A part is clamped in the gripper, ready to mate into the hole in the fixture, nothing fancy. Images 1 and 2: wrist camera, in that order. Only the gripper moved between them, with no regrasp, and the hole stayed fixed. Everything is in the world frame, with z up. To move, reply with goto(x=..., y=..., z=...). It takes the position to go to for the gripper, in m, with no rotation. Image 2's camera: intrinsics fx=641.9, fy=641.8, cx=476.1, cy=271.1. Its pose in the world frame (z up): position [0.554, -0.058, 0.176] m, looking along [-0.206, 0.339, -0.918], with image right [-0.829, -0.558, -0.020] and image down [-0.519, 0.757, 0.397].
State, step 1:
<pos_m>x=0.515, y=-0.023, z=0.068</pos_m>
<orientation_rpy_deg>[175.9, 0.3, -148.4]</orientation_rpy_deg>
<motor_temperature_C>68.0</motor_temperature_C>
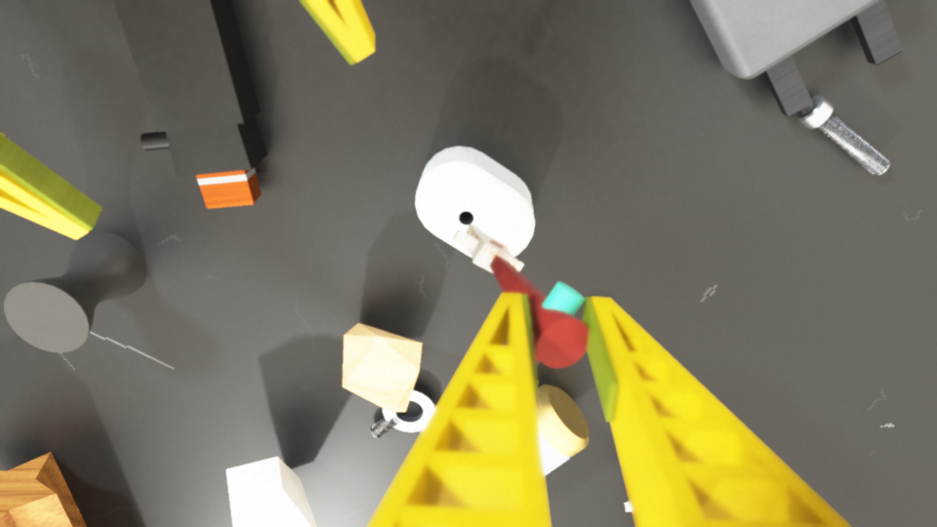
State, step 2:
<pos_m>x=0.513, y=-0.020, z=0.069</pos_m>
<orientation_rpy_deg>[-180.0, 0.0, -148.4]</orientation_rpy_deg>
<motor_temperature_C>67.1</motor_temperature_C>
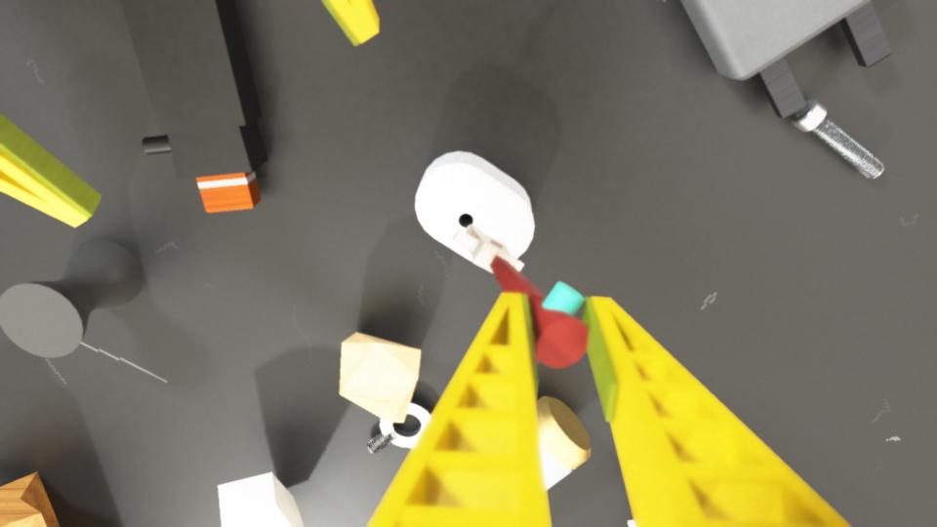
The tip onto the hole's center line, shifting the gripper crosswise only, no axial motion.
goto(x=0.514, y=-0.018, z=0.069)
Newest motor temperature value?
67.1 C
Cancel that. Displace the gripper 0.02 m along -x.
goto(x=0.493, y=-0.020, z=0.069)
